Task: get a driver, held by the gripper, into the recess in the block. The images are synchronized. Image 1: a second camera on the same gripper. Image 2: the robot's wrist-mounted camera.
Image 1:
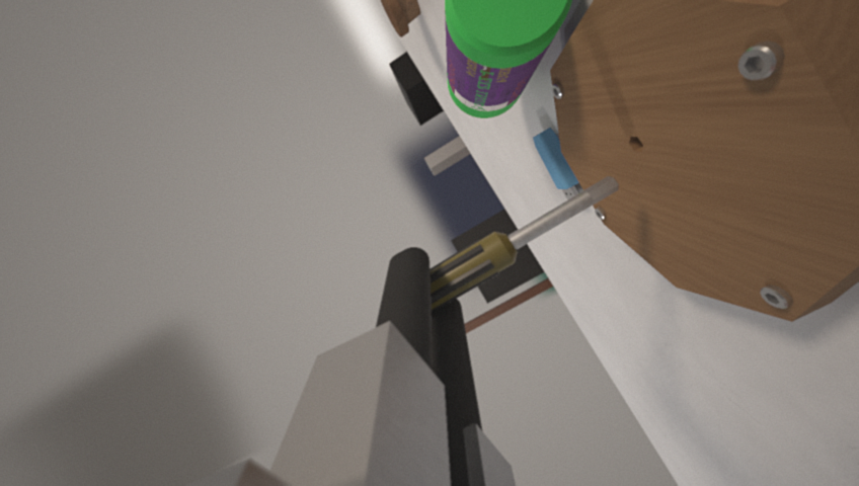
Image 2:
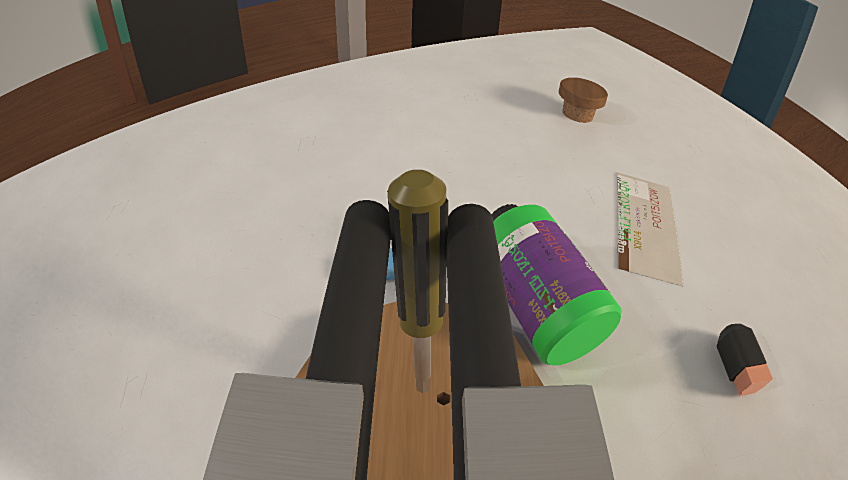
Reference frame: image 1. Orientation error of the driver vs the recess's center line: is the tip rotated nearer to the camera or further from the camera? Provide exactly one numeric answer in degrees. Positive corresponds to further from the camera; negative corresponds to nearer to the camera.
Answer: -4
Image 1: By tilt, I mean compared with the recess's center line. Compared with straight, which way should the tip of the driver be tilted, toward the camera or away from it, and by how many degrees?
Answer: Away from the camera, 4°
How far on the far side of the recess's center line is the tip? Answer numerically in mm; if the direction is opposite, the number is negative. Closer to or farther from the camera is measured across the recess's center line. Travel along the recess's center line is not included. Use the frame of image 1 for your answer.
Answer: 4.4
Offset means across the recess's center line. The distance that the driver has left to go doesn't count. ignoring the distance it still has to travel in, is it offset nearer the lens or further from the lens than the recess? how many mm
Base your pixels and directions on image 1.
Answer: further from the lens, 4.4 mm
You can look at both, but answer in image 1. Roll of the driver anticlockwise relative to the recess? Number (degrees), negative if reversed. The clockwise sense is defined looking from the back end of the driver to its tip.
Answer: 0
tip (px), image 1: [614, 182]
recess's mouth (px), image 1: [635, 144]
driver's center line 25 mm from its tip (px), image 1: [550, 220]
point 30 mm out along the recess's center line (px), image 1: [556, 190]
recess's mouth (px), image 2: [443, 398]
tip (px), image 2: [423, 387]
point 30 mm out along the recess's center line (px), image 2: [449, 364]
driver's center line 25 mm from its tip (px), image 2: [422, 353]
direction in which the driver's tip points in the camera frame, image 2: [0.01, 0.74, 0.67]
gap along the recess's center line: 10.5 mm
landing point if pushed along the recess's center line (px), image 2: [422, 397]
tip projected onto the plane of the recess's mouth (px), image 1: [641, 166]
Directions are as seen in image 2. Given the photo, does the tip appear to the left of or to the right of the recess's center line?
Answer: left
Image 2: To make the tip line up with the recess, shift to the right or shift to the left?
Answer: right
